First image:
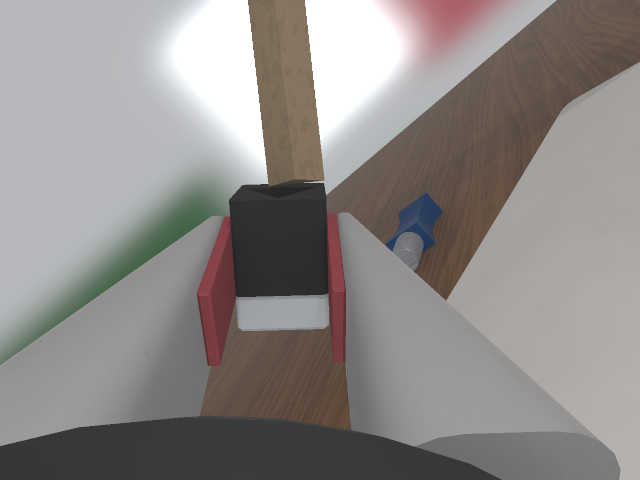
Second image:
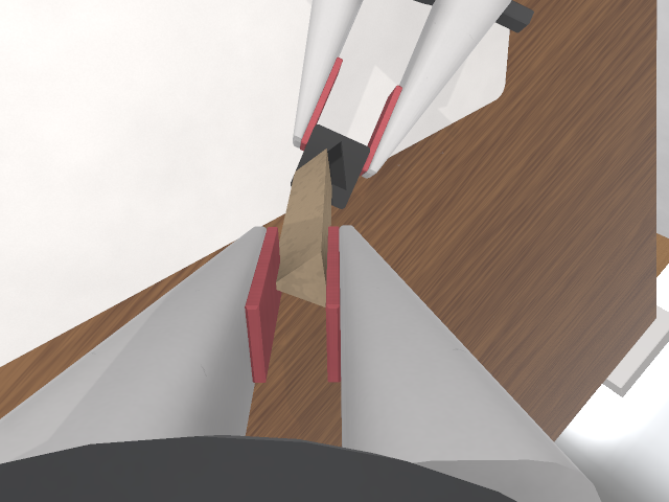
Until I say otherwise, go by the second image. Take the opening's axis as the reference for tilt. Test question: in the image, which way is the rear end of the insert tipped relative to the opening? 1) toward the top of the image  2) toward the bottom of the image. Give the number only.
2
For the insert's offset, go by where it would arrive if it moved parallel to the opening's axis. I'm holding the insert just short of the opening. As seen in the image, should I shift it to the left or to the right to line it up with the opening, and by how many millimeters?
To the right, 4.3 mm
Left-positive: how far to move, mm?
-4.3 mm
